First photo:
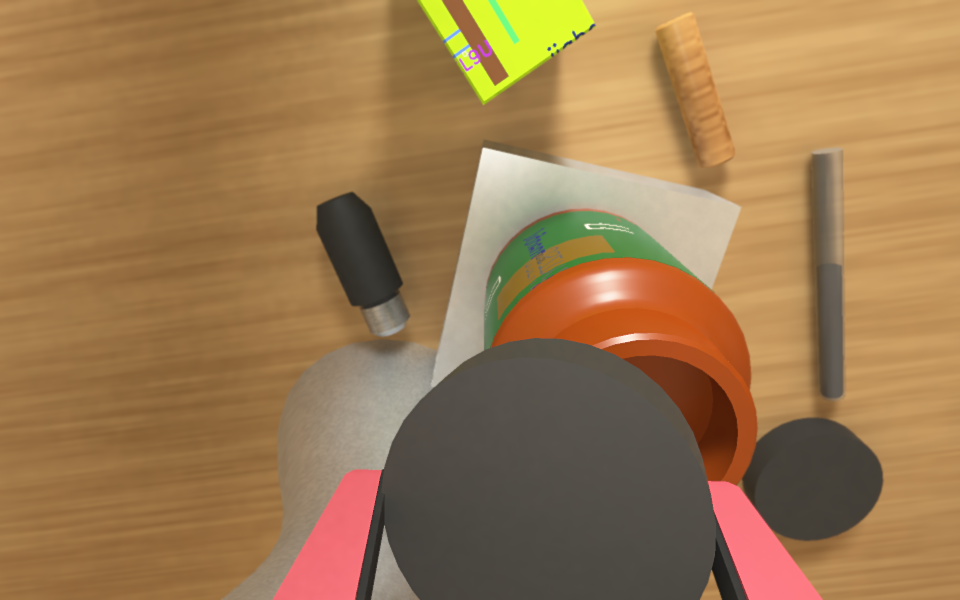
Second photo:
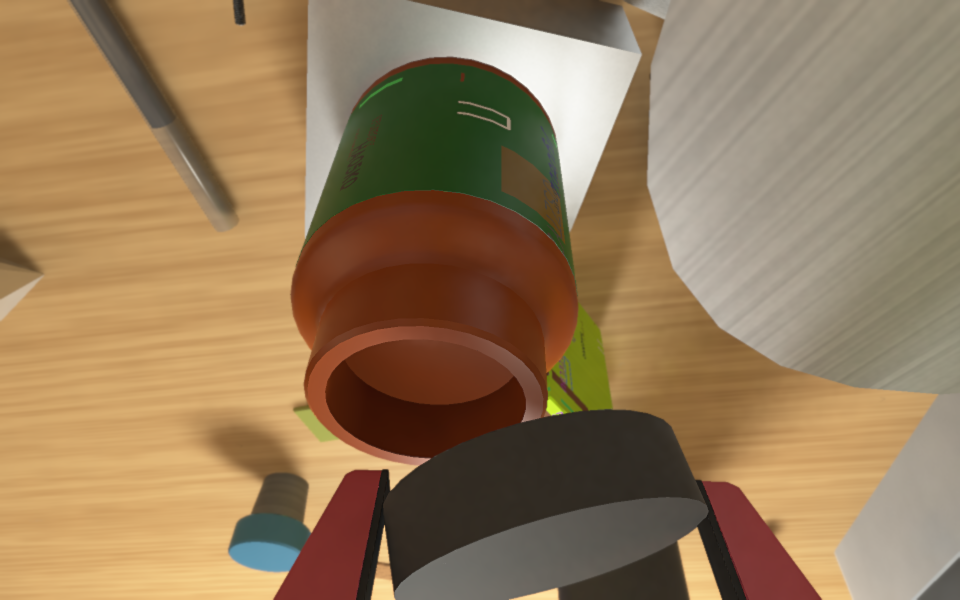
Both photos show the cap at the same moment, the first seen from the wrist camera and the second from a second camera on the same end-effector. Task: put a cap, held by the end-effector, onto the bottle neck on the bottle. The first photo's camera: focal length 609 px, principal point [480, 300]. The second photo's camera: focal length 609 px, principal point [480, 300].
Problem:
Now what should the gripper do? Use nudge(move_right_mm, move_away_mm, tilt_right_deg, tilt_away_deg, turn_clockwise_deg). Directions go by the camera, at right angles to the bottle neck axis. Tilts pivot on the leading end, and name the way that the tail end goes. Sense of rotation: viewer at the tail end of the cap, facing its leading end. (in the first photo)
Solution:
nudge(16.7, 6.7, 11, 13, 0)
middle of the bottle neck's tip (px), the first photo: [640, 443]
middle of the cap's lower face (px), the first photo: [549, 481]
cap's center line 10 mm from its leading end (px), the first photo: [540, 512]
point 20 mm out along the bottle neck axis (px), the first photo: [672, 515]
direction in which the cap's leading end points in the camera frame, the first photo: [0.25, -0.16, 0.95]
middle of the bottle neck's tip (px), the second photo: [426, 405]
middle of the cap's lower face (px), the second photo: [530, 480]
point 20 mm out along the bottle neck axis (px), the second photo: [415, 513]
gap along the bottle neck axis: 13.4 mm
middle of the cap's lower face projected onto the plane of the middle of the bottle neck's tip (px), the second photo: [527, 411]
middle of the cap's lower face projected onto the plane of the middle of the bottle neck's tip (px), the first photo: [542, 437]
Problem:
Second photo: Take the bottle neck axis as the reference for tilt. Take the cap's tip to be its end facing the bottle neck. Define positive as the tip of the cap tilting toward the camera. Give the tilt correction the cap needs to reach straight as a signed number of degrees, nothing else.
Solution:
-9.0
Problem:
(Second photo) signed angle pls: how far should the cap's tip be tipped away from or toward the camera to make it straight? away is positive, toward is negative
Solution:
+9.0°
